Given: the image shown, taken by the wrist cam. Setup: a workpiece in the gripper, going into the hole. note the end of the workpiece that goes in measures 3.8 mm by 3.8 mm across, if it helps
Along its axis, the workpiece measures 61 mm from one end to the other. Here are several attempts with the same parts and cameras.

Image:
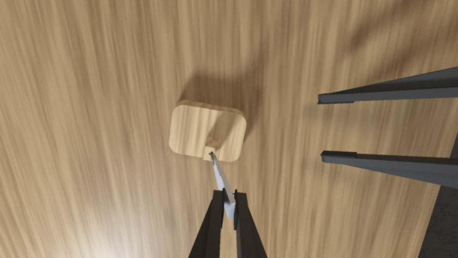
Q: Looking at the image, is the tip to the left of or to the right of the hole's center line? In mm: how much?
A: right, 1.0 mm

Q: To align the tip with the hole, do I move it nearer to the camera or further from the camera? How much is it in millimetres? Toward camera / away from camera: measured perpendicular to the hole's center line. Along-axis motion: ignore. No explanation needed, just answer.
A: further, 0.2 mm

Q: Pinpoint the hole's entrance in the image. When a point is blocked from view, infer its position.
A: (211, 154)

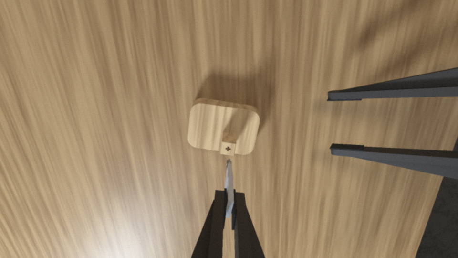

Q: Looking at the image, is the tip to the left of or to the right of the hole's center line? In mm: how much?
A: right, 1.2 mm

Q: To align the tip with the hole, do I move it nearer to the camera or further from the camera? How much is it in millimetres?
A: nearer, 0.1 mm

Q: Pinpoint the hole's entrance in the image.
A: (228, 148)

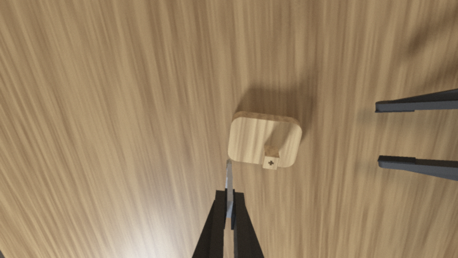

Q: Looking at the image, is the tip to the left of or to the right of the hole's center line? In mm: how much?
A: left, 31.6 mm

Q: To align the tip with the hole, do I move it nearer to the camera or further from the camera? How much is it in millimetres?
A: further, 8.8 mm

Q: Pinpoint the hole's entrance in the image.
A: (270, 163)

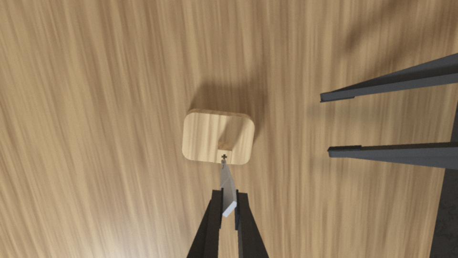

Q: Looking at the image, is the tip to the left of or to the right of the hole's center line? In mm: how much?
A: left, 0.6 mm

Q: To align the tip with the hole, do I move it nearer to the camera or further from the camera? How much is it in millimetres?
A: further, 1.0 mm

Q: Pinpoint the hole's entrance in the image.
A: (224, 156)

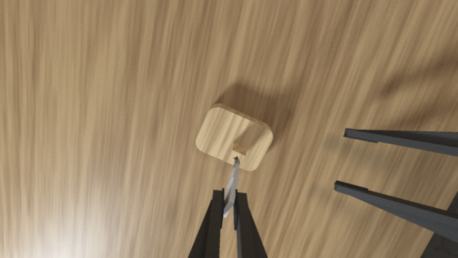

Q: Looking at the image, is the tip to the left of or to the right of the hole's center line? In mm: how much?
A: right, 1.1 mm

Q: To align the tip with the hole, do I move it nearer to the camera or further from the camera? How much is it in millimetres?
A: further, 3.4 mm

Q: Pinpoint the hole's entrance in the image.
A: (236, 158)

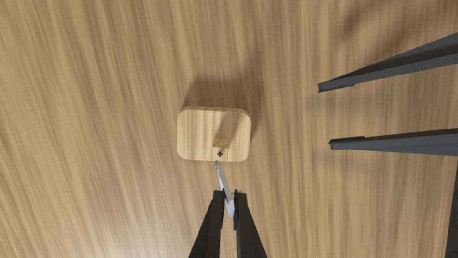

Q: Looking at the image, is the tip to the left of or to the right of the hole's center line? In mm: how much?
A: left, 1.9 mm

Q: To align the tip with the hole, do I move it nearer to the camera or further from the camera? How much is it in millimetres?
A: nearer, 5.1 mm

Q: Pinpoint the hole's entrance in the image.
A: (219, 154)

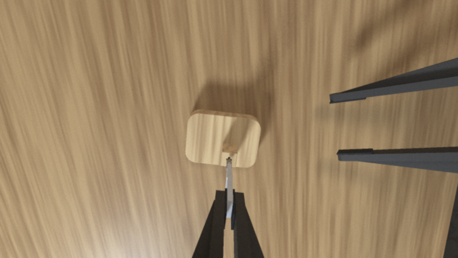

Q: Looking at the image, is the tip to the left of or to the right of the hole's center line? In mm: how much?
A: 0.0 mm

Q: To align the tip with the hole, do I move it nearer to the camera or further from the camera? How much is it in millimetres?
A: 0.0 mm

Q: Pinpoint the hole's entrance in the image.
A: (229, 159)
